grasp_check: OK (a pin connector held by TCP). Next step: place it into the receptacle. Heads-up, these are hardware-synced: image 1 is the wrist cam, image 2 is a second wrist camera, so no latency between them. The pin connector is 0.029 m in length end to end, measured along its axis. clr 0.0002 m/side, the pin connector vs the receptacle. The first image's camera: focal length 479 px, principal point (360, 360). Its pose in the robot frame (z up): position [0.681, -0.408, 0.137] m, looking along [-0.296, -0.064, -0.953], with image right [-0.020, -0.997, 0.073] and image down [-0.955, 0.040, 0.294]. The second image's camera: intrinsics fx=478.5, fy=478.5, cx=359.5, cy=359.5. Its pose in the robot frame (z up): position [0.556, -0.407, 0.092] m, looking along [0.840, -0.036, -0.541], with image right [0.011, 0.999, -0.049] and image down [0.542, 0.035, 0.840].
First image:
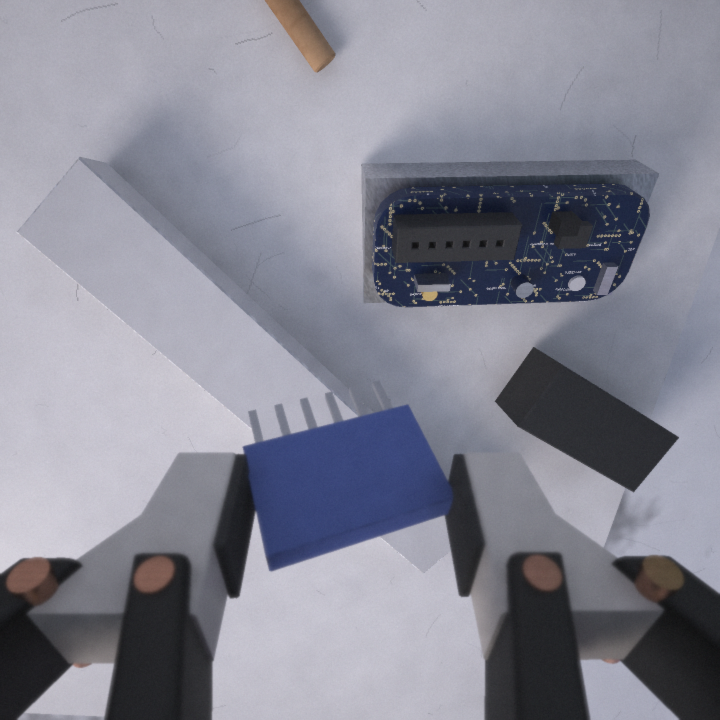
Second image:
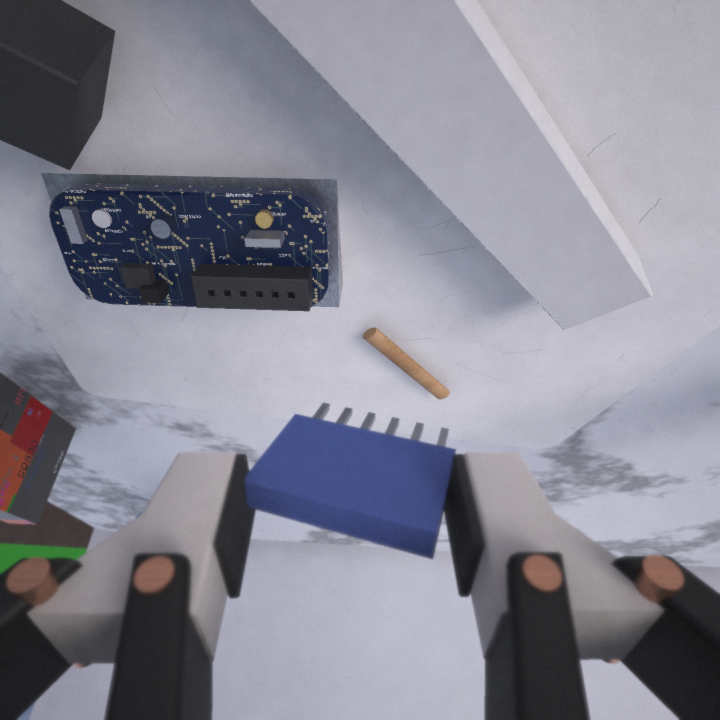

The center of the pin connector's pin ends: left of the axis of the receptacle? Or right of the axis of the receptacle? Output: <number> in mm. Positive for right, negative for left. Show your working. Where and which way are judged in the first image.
Leading end at (316, 397), receptacle at (458, 244)
Gap along the axis ≈ 59.1 mm
Pushed straight in, it lands at (315, 259)
Its miss has a component of 142.0 px left
Scale that way ≈ 3.41 px/mm
Offset = 142.0 / 3.41 = 41.6 mm
Answer: -41.6
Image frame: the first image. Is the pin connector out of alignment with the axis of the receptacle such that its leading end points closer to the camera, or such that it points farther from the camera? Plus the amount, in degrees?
12° closer
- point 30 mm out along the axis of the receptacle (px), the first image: (486, 298)
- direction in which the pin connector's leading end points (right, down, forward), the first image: [-0.33, -0.70, 0.64]
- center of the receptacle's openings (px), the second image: (250, 294)
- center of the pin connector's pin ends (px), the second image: (383, 418)
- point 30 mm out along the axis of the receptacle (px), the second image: (223, 347)
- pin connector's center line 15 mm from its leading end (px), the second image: (361, 462)
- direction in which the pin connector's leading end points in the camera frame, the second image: [0.30, -0.43, 0.85]
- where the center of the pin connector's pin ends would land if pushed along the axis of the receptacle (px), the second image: (385, 288)
